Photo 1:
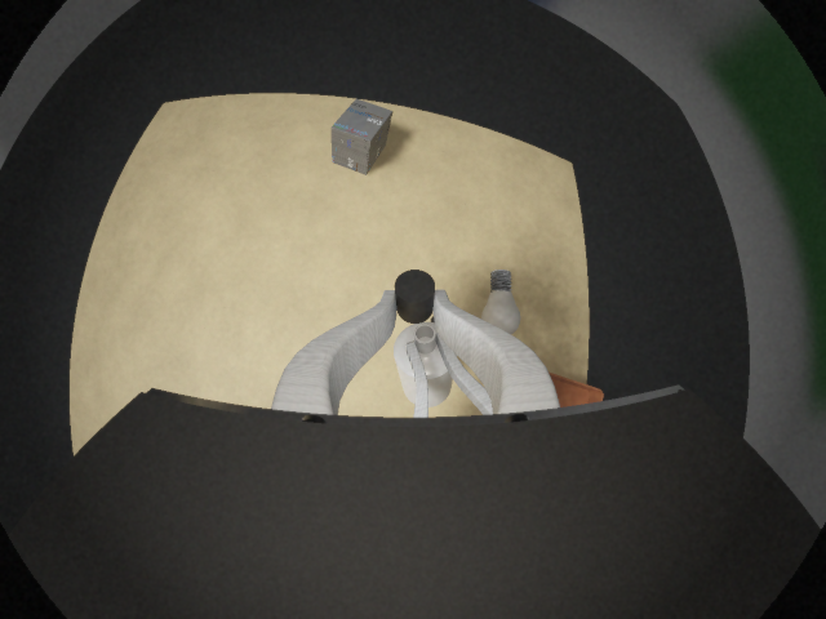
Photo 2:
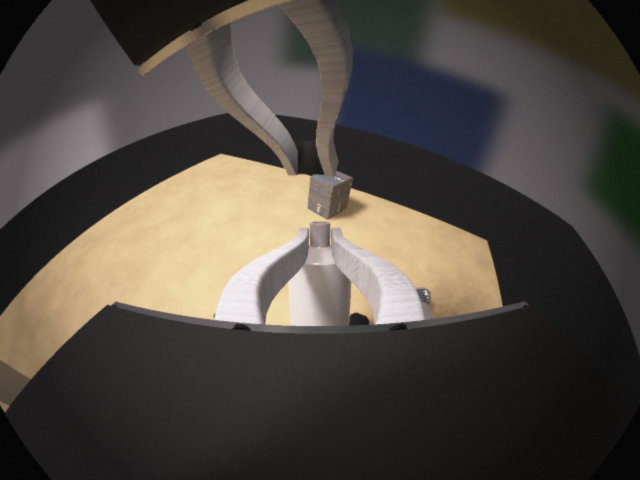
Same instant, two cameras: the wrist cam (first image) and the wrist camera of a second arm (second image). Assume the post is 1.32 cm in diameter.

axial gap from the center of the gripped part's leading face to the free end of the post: 30.4 mm
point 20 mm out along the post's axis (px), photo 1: (423, 315)
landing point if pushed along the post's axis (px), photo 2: (312, 222)
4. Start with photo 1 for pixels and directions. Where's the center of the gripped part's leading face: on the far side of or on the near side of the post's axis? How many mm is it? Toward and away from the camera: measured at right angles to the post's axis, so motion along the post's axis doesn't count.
2.2 mm to the near side
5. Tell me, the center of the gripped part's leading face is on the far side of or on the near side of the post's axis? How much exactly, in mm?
2.2 mm to the near side
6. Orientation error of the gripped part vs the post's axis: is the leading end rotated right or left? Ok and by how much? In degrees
3° left
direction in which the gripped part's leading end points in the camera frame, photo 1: [0.01, 0.51, 0.86]
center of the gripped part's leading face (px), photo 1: (415, 308)
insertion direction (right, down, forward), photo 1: [0.06, 0.56, 0.82]
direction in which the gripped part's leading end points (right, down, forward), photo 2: [-0.03, 0.96, 0.28]
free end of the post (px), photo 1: (424, 333)
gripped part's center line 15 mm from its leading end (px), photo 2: (312, 150)
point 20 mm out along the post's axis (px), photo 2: (320, 191)
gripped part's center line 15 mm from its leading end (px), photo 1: (414, 291)
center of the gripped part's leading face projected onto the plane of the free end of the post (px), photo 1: (417, 337)
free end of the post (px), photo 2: (320, 222)
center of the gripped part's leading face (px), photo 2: (312, 174)
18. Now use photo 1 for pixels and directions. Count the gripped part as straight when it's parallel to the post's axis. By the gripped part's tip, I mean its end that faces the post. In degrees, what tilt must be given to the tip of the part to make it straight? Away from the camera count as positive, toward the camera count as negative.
-4°
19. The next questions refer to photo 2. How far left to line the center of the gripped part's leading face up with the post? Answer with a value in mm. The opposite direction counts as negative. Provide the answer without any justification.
-4.8
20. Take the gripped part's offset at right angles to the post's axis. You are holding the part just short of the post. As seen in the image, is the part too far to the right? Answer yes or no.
No
